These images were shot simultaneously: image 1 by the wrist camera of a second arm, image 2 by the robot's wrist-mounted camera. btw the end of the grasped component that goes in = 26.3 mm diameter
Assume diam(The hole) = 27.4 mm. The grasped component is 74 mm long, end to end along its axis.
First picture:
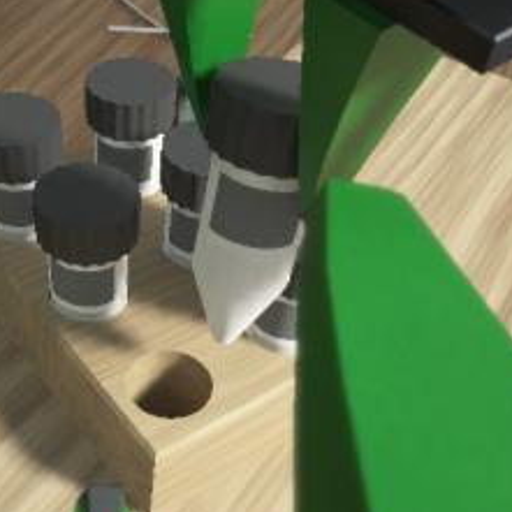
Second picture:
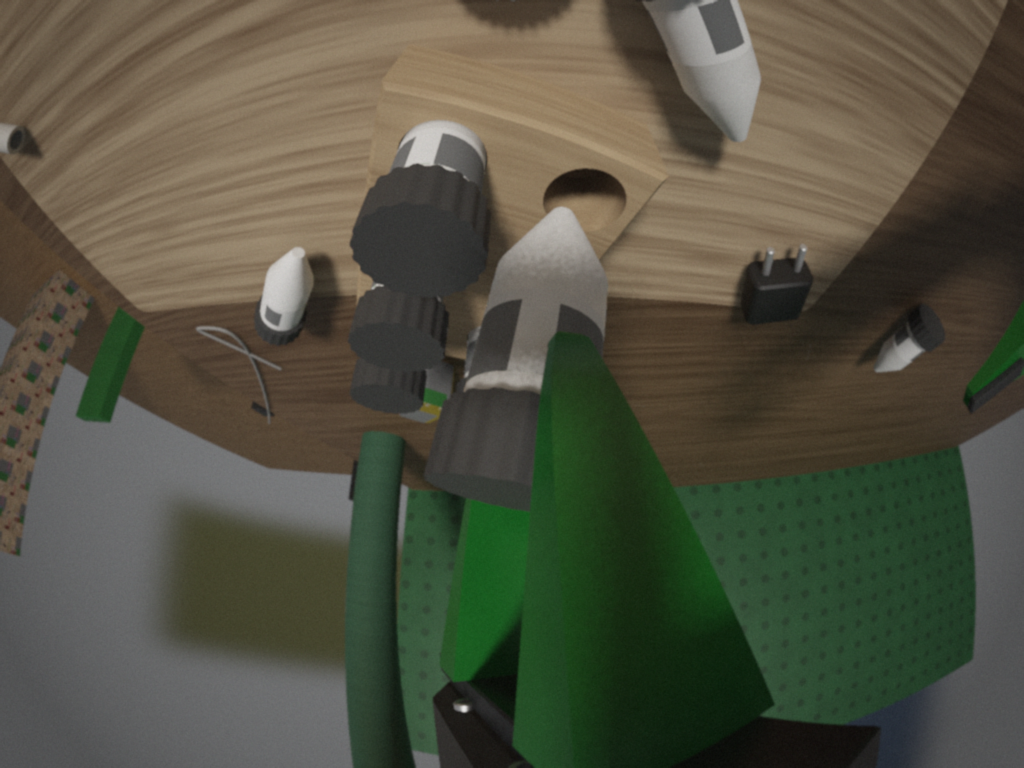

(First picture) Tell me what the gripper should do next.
Swing the grasped component's back end 4° left and 8° toward the camera, pivoting on its tip. Shift the grasped component 14.1 mm left and 3.3 mm toward the camera. Then slide it straight in.
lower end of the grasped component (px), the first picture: (223, 336)
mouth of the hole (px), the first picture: (169, 383)
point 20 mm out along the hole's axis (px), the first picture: (173, 340)
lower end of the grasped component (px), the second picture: (562, 216)
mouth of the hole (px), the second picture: (585, 201)
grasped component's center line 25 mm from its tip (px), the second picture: (550, 286)
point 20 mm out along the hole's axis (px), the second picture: (590, 244)
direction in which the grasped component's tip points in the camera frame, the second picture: [0.19, -0.89, 0.41]
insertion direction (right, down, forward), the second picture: [0.04, -0.90, 0.43]
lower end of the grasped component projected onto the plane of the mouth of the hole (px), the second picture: (558, 173)
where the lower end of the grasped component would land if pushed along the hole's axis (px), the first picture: (215, 381)
